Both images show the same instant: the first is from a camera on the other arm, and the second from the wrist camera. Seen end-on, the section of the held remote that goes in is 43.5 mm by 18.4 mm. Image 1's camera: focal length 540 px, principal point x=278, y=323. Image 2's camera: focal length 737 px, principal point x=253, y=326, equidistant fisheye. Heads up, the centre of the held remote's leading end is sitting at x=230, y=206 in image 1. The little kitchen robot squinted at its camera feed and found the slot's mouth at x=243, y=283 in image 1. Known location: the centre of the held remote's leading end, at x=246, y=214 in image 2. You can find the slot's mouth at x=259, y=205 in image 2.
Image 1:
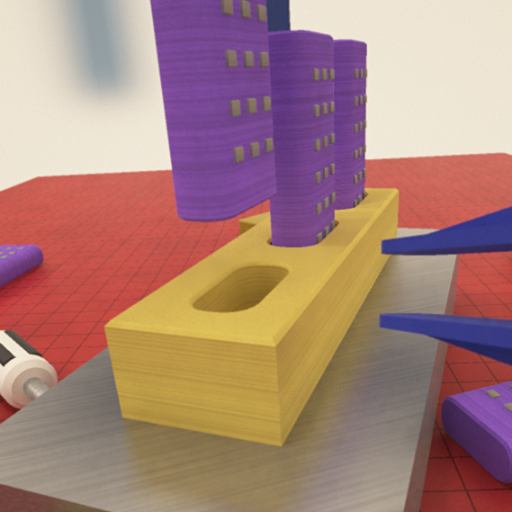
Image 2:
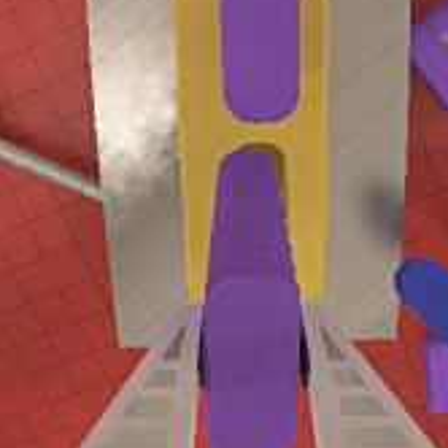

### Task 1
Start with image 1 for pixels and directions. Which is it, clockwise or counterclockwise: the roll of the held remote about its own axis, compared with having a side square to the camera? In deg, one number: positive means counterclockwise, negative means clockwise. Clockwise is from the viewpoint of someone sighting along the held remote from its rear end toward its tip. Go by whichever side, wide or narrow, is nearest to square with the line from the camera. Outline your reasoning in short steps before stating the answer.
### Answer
Across its tip, its midline runs from x=208, y=205 to x=254, y=206
Square to the camera, that would run from x=204, y=208 to x=256, y=204
So it's rolled about 27° clockwise
=> -27
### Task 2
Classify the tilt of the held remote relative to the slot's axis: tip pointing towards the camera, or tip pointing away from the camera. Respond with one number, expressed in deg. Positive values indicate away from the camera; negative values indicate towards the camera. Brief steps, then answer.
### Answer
If it were straight, the held remote would be seen about 78° from end-on
It's seen about 78° from end-on
Its rear end leans 78 - 78 = 0°
=> 0
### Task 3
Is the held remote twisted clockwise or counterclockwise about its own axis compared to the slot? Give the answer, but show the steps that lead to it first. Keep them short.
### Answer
Across its tip, its midline runs from x=208, y=205 to x=254, y=206
Matched to the slot, that would run from x=207, y=205 to x=254, y=206
So it's rolled about 2° clockwise
=> Clockwise
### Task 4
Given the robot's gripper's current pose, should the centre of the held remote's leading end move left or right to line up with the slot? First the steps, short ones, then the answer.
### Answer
Tip at x=230, y=206, slot at x=243, y=283
Gap along the axis ≈ 24.0 mm
Pushed straight in, it lands at x=237, y=278
Its miss has a component of 6.4 px left
Scale that way ≈ 3.06 px/mm
Offset = 6.4 / 3.06 = 2.1 mm
=> Right
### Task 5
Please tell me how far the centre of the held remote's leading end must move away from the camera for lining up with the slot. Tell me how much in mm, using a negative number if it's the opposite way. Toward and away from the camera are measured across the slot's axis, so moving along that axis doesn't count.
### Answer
-5.9
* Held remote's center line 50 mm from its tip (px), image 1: x=214, y=25
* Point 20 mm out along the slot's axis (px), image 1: x=238, y=222
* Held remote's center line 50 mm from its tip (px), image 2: x=248, y=274
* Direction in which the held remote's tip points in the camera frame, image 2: [-0.02, -0.45, 0.89]
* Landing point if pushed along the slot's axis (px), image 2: x=246, y=193
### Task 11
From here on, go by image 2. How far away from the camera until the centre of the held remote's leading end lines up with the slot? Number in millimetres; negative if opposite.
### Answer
4.6
